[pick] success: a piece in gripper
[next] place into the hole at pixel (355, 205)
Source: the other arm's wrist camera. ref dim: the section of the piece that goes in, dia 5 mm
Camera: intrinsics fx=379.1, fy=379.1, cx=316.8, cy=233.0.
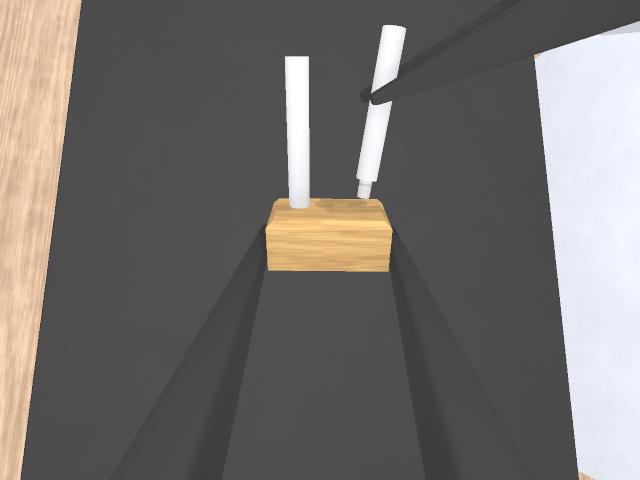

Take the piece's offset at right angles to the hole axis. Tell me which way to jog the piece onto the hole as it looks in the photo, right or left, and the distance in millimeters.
Left, 3.0 millimeters

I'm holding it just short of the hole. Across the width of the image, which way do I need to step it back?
To the left.

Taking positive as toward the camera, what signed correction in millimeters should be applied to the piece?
+3.0 mm

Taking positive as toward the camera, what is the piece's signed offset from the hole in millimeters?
-3.0 mm

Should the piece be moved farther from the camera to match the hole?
No

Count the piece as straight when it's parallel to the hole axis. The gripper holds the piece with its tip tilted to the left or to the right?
The tip is tilted to the left.

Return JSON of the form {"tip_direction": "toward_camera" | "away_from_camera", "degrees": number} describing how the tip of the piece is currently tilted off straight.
{"tip_direction": "toward_camera", "degrees": 6}

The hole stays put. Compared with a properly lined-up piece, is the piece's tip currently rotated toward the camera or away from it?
The tip is rotated 6° toward the camera.
